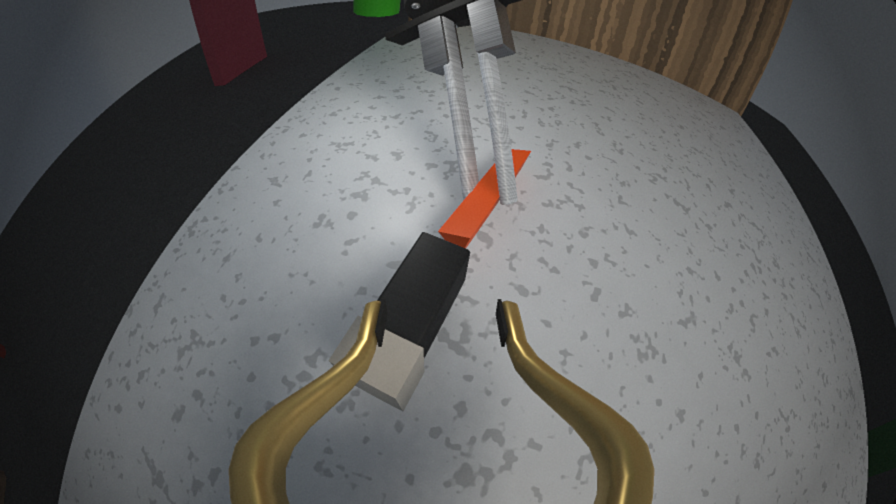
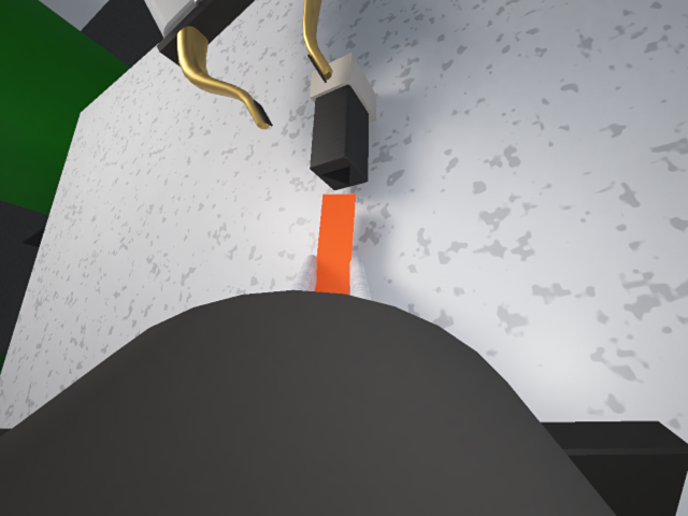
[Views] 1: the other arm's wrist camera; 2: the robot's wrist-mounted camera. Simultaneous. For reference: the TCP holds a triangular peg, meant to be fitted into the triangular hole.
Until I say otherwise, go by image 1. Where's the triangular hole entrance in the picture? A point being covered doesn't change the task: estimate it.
(444, 257)

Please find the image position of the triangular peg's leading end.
(455, 242)

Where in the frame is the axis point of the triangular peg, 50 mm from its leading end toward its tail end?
(495, 189)

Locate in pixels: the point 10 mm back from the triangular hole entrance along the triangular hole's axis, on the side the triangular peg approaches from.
(453, 242)

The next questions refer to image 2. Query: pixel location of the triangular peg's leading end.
(341, 198)

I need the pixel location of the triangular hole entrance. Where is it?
(339, 175)

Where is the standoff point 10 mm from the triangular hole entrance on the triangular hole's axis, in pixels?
(339, 191)

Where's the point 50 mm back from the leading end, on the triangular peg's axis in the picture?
(333, 289)

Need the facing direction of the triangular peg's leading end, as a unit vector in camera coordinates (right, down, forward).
[0.07, -0.97, 0.25]

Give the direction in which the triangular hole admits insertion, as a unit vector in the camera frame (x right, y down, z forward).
[0.03, -0.94, 0.33]

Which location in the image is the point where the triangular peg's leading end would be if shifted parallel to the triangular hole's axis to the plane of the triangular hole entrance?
(342, 178)

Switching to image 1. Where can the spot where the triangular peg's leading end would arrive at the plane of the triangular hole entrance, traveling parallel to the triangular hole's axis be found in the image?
(444, 261)

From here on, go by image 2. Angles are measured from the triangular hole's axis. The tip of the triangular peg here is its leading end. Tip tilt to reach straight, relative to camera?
5.4° away from the camera.

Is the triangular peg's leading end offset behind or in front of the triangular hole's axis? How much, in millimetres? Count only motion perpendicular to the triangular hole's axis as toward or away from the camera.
behind, 2.7 mm

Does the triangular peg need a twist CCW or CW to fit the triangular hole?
It needs an 18.4° twist CCW.

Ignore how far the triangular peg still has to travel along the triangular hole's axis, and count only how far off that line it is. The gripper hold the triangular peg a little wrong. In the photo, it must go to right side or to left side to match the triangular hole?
Left side

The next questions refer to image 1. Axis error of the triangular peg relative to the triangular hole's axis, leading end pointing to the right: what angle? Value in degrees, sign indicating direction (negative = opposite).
-5.5

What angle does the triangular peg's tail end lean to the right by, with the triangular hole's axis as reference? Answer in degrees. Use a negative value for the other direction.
5.5
